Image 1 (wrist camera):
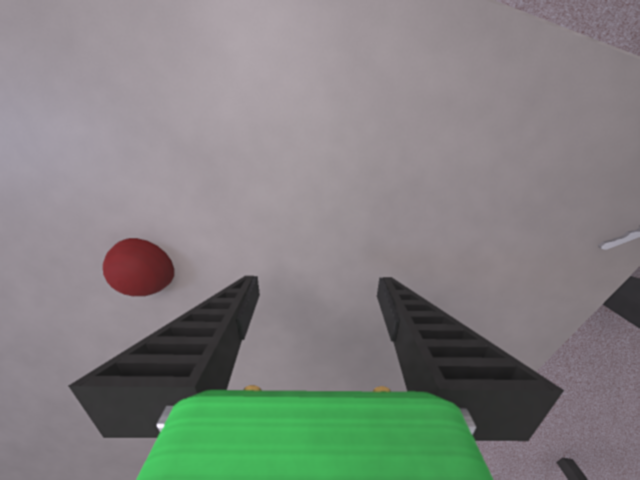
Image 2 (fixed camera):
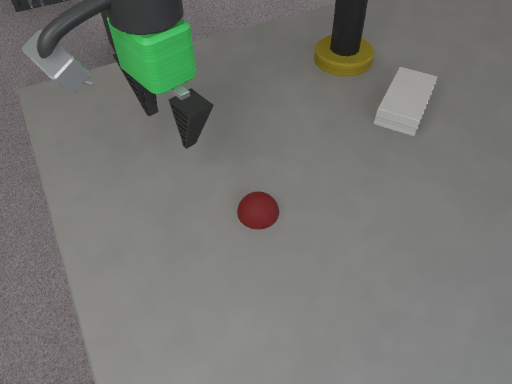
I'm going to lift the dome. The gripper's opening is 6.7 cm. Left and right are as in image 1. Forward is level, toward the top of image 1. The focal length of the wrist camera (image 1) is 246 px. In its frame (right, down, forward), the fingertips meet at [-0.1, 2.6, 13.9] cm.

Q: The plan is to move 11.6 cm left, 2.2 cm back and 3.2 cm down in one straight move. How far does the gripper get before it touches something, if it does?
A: About 9.1 cm

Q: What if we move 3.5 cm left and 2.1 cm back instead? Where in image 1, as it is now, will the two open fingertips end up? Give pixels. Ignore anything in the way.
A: [205, 314] and [316, 315]

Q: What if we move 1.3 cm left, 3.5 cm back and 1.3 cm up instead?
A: [237, 348] and [353, 349]

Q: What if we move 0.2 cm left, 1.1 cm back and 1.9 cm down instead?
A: [264, 281] and [367, 282]
